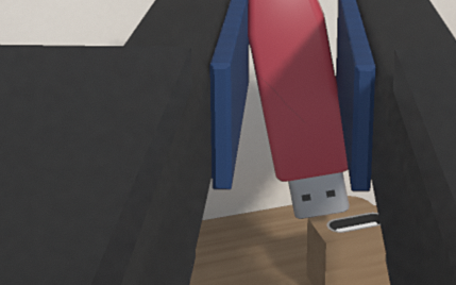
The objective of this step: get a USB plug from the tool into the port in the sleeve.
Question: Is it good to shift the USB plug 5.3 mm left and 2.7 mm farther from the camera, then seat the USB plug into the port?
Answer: Not yet. That move goes the wrong way. Swing the USB plug's back end 11° right and 3° closer to the camera, pivoting on its tip. Twist it 20° counterclockwise, as seen from its back end. Move the USB plug 5.3 mm right and 2.7 mm farther from the camera. Then slide it straight in.

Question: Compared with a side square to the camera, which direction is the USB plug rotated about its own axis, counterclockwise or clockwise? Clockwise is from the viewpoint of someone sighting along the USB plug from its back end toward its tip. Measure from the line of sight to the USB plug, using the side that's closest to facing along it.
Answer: Clockwise

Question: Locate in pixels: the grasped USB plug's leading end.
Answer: x=322, y=212

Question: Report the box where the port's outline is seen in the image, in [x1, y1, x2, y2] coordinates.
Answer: [329, 213, 384, 231]

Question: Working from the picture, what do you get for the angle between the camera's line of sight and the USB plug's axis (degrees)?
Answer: 64

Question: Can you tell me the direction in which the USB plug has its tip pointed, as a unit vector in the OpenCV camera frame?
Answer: [0.18, 0.97, 0.17]

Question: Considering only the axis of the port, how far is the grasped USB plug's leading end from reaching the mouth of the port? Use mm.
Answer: 2.9 mm

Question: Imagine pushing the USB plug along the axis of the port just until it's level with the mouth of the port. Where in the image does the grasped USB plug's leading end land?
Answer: x=321, y=230

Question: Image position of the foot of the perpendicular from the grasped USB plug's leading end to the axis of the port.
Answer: x=357, y=205
